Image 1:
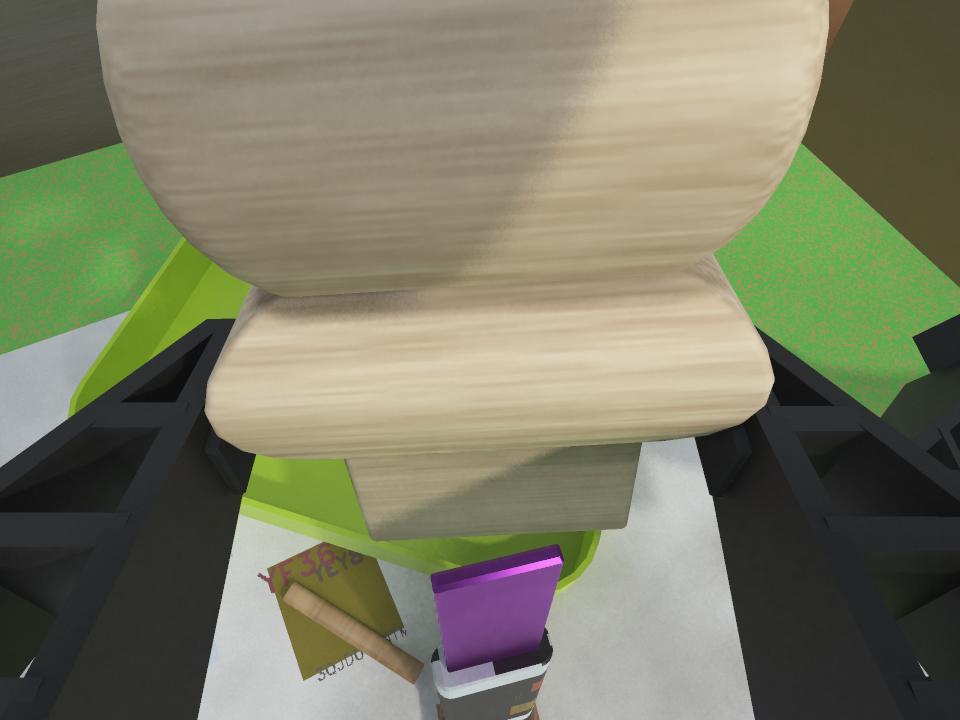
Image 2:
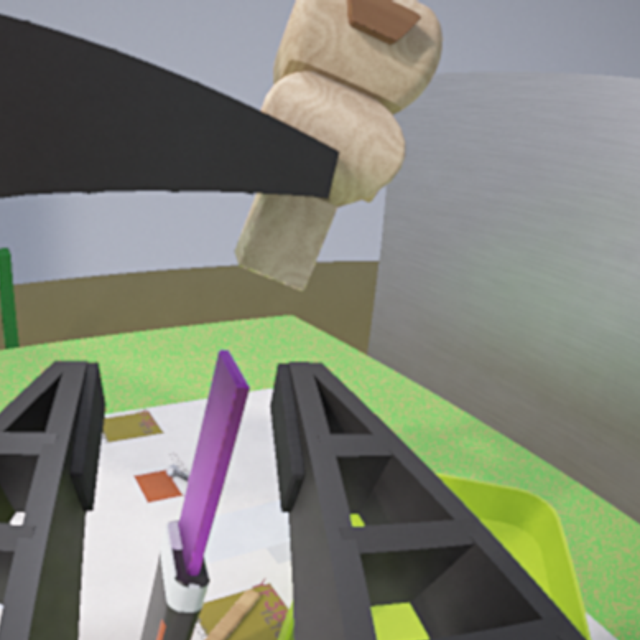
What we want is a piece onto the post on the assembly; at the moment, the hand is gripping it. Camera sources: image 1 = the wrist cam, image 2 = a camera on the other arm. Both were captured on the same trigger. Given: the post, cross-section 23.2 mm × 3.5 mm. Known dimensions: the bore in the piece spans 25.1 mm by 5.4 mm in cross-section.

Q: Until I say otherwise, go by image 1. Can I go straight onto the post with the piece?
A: No. Tilt the piece's rear end 4° to the right and 8° toward the viewer, pivoting on its leading end. Twist it 12° anticlockwise, as seen from its rear end. Move the piece 0.9 mm to the right and 1.7 mm toward the viewer. Then guide it straight on.

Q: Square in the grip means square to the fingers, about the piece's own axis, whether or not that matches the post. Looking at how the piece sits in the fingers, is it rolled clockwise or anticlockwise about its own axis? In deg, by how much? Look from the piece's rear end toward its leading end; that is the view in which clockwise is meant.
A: Anticlockwise, 1°

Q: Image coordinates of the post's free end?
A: (497, 566)

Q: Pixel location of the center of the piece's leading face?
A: (495, 490)

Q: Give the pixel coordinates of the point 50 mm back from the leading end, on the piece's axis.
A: (471, 144)

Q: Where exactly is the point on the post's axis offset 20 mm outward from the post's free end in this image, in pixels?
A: (501, 515)

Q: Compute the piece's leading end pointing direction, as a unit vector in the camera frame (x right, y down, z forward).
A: [0.06, 0.74, 0.67]

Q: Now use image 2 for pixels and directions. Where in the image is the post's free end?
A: (234, 364)

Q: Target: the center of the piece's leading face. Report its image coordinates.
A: (264, 269)

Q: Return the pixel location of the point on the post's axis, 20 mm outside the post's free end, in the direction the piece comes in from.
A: (252, 286)

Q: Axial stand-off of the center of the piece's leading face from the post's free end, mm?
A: 24.6 mm

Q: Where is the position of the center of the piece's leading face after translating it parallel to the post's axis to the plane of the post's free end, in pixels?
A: (241, 365)

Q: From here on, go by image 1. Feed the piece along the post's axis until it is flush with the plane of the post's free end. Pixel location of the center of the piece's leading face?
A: (493, 556)

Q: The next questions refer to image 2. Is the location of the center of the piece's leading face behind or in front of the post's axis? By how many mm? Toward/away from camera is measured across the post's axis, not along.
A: Behind, 0.9 mm

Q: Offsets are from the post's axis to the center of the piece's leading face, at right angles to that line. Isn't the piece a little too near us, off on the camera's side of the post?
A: No
